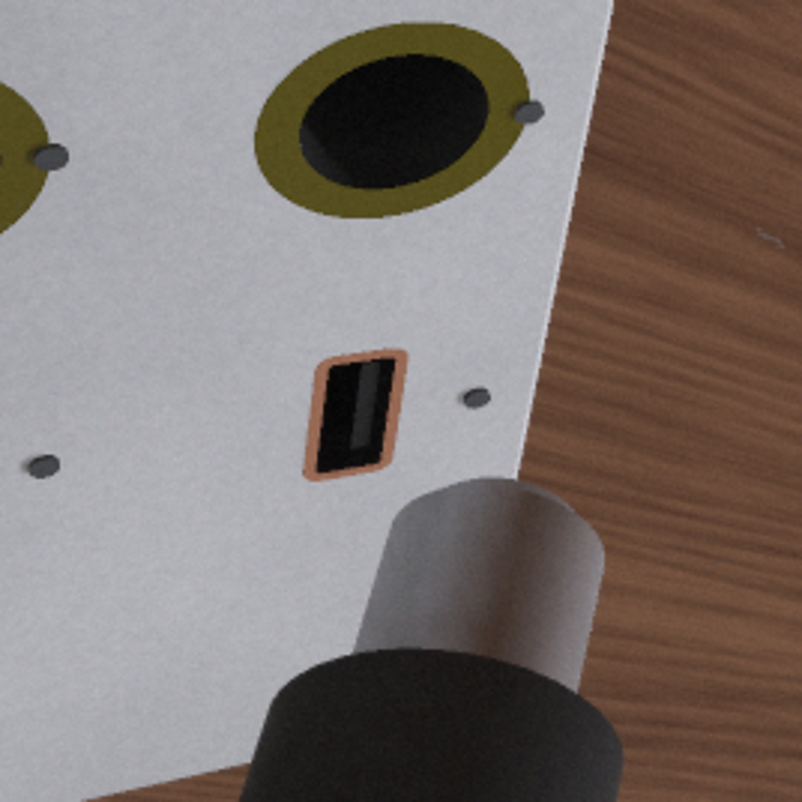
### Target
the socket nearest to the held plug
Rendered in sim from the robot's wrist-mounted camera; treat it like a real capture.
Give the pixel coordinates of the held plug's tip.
[504, 521]
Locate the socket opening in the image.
[395, 122]
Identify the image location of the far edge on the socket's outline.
[413, 182]
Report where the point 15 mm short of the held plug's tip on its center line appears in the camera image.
[442, 764]
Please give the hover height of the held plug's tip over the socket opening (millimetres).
33.7 mm
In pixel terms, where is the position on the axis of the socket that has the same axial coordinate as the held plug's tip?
[516, 521]
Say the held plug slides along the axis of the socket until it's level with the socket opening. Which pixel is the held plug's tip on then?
[385, 122]
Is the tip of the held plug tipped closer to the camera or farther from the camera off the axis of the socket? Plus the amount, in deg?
Farther, 3 degrees
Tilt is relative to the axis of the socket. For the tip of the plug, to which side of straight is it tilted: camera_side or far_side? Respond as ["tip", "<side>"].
["tip", "far_side"]
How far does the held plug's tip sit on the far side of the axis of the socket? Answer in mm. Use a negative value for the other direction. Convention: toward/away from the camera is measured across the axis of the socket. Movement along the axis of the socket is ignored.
-0.3
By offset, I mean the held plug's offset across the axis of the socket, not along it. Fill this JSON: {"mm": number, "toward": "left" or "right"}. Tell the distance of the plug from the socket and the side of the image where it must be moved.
{"mm": 0.6, "toward": "right"}
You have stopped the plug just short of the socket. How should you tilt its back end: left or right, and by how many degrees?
Right, 25°
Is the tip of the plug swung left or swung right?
It's swung right.
